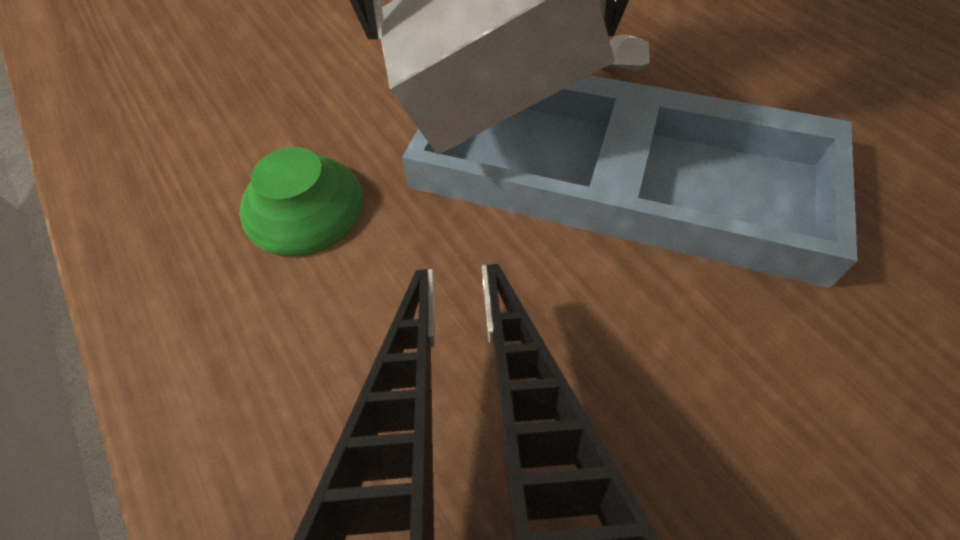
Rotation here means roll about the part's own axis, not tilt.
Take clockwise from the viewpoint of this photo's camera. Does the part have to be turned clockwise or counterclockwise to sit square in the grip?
clockwise
